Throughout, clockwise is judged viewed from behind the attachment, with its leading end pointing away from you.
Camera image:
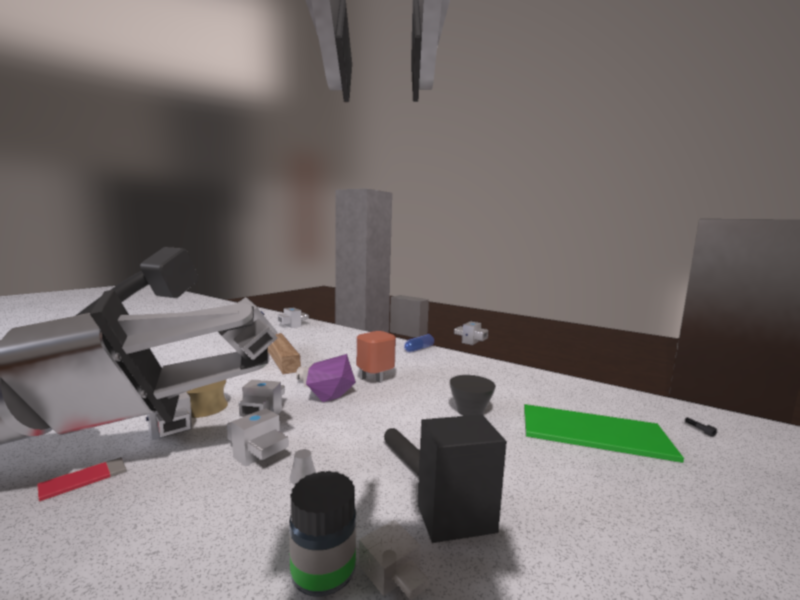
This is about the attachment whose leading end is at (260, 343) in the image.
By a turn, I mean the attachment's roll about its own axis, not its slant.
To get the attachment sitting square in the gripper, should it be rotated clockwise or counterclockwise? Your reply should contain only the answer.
counterclockwise
